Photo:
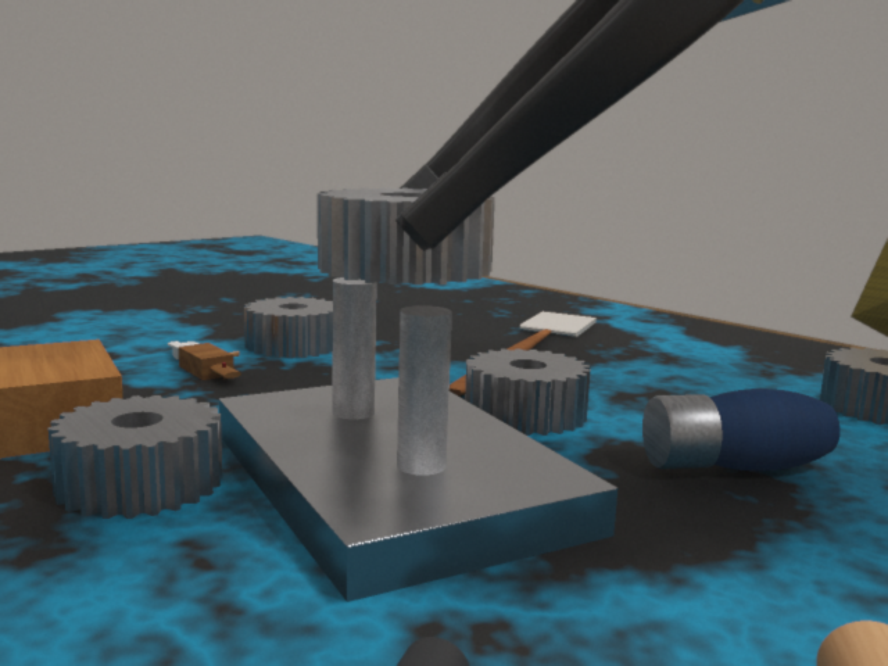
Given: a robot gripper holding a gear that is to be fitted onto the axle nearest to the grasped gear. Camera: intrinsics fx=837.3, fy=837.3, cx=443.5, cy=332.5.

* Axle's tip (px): [426, 311]
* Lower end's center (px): [405, 269]
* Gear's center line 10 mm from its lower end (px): [405, 229]
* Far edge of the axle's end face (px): [425, 305]
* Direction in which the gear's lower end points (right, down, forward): [-0.03, 0.97, 0.24]
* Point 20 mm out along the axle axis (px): [428, 230]
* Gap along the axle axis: 9.3 mm
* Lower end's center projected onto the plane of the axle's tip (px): [404, 305]
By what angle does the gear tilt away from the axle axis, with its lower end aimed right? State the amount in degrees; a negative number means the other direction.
0
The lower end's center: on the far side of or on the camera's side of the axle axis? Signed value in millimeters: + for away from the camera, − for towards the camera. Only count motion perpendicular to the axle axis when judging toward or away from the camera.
6.7
